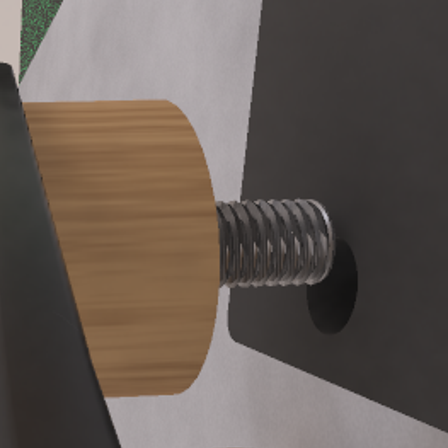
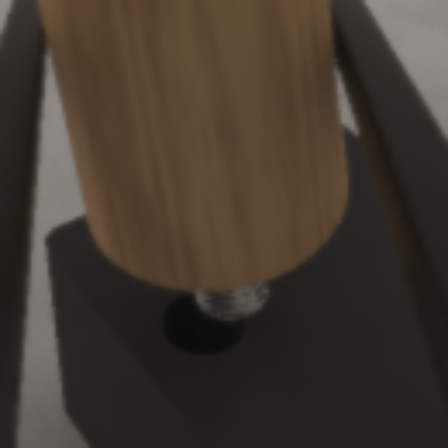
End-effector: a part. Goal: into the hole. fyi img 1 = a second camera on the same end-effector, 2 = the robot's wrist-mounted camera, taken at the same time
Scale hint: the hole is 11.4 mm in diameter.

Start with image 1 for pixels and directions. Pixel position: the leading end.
[315, 241]

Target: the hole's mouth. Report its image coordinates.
[330, 285]

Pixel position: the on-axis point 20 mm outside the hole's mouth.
[162, 269]

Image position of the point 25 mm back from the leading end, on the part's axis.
[103, 248]

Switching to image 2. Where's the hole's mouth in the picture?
[204, 322]

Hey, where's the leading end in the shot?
[232, 292]

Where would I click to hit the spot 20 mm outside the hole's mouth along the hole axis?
[198, 201]

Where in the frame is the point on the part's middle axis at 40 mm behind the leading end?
[192, 53]

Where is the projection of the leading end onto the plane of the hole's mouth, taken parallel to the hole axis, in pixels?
[232, 305]

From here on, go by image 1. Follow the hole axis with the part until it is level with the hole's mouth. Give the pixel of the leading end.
[333, 243]

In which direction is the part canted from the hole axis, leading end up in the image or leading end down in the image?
up

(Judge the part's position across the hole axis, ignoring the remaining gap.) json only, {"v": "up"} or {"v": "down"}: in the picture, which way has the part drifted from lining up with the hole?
{"v": "up"}

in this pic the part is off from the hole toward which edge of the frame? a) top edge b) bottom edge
a
